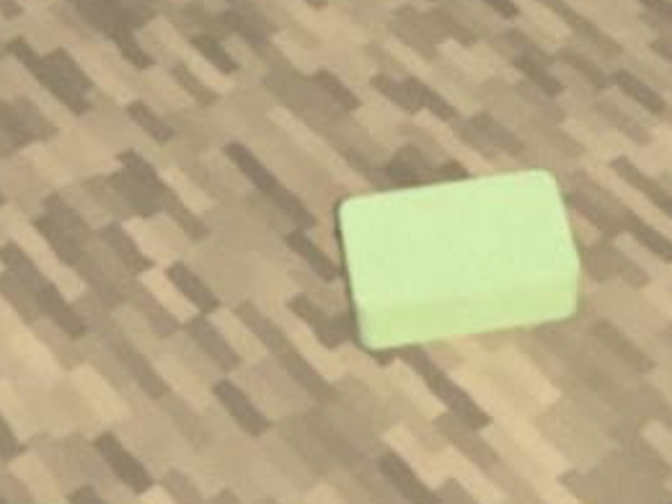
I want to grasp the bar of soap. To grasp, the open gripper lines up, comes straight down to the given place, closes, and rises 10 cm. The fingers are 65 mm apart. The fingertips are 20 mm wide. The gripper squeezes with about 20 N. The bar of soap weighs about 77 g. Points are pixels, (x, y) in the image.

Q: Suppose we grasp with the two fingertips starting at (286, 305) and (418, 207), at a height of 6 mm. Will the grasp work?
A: No
